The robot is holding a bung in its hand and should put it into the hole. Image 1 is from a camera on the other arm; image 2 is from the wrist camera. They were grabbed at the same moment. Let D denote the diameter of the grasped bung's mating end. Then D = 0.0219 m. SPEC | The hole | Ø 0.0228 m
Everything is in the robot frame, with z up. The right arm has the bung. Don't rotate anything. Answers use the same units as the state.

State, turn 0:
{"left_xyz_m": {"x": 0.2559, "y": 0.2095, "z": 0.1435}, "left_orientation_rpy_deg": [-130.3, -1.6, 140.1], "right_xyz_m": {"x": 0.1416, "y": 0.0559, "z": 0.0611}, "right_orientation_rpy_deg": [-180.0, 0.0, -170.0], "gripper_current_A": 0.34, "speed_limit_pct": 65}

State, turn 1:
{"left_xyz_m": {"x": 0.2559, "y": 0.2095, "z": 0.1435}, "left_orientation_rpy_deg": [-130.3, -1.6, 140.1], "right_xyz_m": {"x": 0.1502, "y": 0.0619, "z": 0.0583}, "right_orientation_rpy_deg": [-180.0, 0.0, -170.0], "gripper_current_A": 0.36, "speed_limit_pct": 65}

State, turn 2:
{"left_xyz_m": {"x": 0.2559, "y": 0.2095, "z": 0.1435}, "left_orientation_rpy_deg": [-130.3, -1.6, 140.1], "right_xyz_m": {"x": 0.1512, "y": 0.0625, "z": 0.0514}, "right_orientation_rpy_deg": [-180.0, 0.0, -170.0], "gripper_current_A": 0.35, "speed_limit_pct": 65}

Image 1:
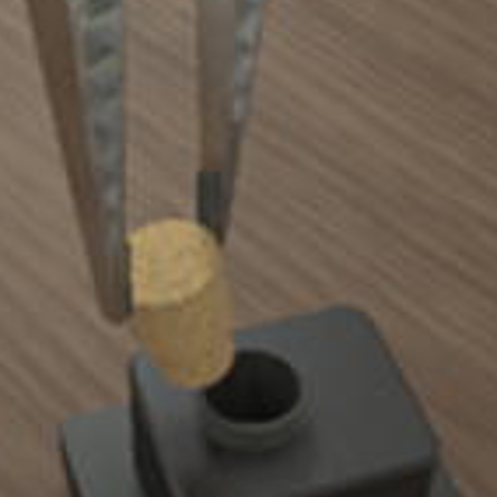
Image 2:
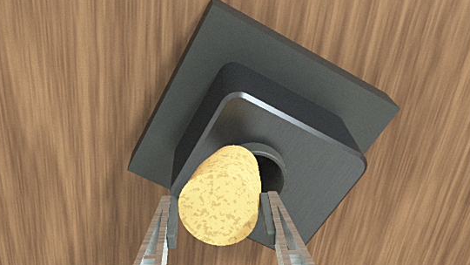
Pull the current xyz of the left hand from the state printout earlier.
{"x": 0.2559, "y": 0.2095, "z": 0.1435}

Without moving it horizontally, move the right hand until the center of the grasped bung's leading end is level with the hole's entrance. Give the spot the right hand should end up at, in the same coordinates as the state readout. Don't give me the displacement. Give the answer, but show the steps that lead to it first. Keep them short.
Now at {"x": 0.1512, "y": 0.0625, "z": 0.0514}
Move by {"x": 0.0000, "y": 0.0000, "z": -0.0079}
x: 0.1512 + 0.0000 = 0.1512
y: 0.0625 + 0.0000 = 0.0625
z: 0.0514 - 0.0079 = 0.0435
So: {"x": 0.1512, "y": 0.0625, "z": 0.0435}

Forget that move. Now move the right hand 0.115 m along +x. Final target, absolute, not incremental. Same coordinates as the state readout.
{"x": 0.2662, "y": 0.0625, "z": 0.0514}
